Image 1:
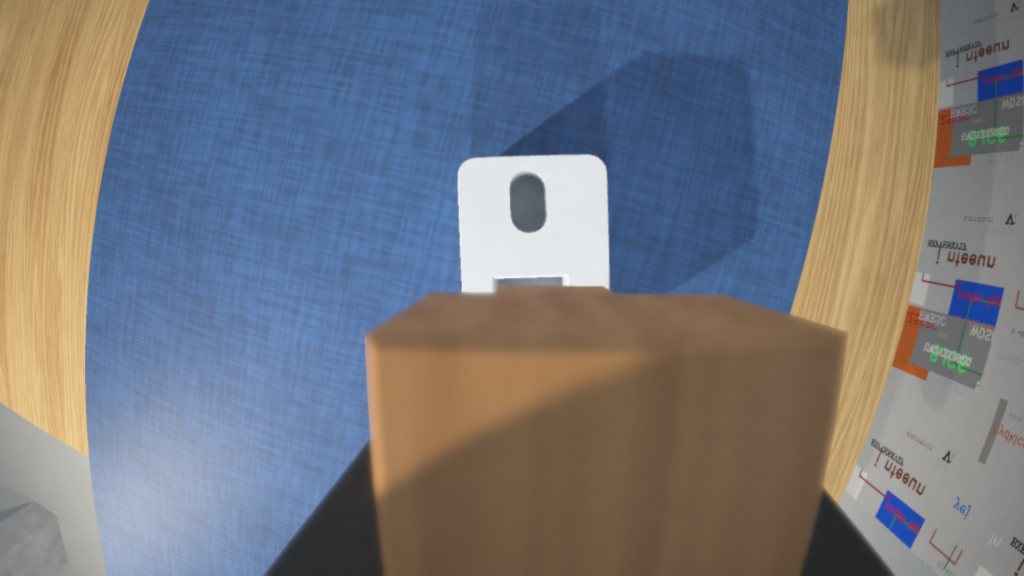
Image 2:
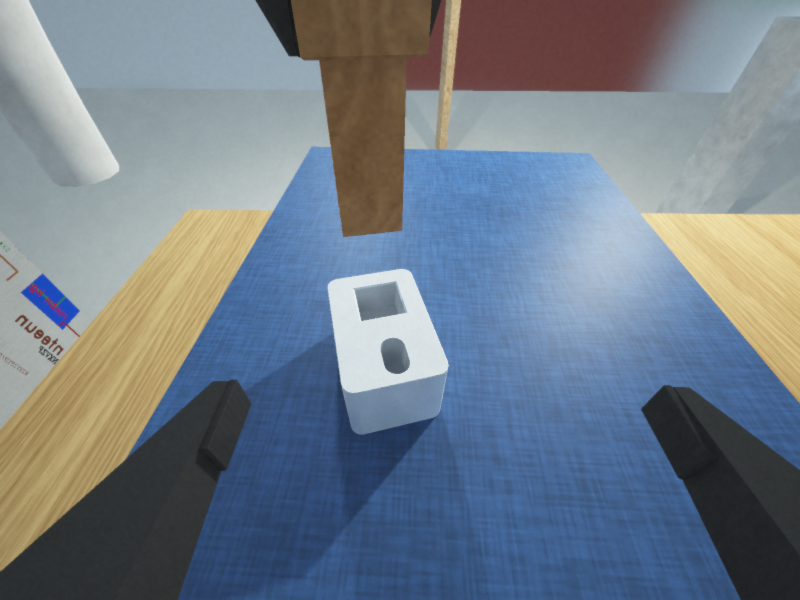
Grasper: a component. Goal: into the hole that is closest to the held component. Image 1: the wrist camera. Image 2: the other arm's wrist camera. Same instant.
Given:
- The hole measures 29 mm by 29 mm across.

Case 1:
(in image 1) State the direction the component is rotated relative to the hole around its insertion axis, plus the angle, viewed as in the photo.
clockwise, 2°

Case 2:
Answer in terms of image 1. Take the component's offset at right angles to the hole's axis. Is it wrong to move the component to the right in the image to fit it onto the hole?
Yes

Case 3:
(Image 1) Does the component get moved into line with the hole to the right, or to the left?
left

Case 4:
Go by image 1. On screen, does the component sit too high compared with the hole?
Yes

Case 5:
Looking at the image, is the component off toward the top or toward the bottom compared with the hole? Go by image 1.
It's off toward the top of the image.

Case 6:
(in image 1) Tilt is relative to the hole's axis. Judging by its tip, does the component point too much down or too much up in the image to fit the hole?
down

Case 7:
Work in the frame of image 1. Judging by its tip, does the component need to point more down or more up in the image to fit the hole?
up
